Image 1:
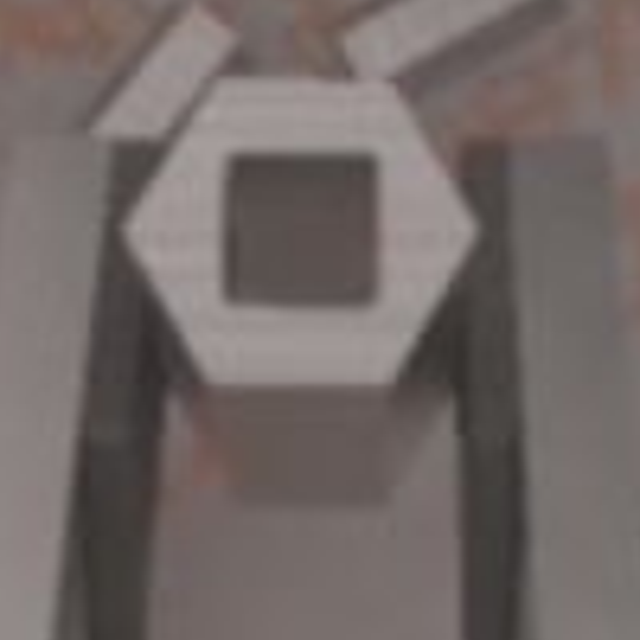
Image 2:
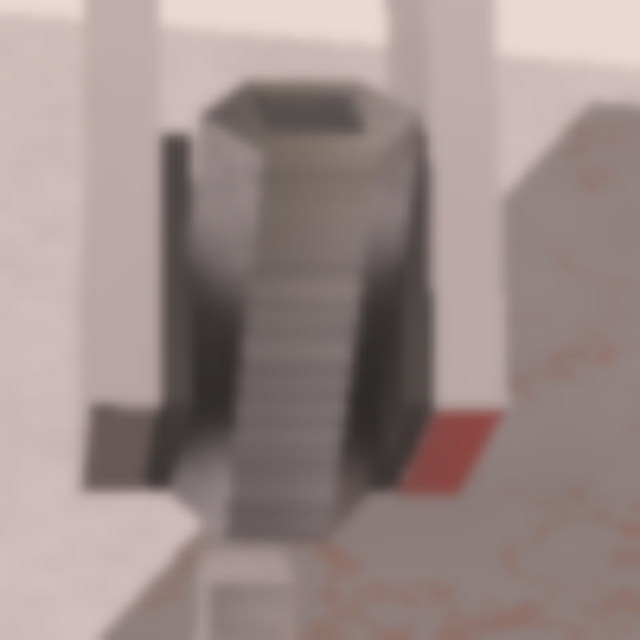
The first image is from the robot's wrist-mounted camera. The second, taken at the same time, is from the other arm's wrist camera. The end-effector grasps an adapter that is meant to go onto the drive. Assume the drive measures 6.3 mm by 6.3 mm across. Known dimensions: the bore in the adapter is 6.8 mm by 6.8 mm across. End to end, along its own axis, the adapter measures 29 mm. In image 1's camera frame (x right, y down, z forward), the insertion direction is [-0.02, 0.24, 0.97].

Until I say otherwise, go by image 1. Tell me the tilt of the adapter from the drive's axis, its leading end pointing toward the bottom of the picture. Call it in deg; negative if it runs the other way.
+11.9

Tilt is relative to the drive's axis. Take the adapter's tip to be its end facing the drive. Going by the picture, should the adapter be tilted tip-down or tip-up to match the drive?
tip-up

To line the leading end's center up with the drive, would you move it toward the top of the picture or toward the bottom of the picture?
Up

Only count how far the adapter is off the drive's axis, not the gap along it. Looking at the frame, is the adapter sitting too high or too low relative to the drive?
Too low

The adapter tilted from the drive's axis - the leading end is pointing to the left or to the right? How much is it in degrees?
0.9° right

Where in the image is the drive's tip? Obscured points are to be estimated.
(344, 322)

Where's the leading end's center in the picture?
(312, 379)

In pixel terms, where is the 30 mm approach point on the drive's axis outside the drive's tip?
(350, 307)

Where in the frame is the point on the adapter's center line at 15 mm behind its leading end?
(307, 309)

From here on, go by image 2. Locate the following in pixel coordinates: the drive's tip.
(246, 567)

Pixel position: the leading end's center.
(268, 499)

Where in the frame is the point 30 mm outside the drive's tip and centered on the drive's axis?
(270, 153)

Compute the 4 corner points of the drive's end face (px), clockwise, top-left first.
(199, 553), (283, 552), (295, 581), (209, 583)

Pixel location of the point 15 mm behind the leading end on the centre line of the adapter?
(288, 314)

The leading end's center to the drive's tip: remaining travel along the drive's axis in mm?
4.3 mm

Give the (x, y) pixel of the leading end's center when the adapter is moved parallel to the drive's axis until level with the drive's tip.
(264, 554)

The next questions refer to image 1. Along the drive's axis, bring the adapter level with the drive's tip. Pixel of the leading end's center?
(312, 380)

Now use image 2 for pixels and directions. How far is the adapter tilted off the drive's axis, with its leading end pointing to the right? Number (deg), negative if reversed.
-2.3

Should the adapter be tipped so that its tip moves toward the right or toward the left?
Its tip should move toward the right.
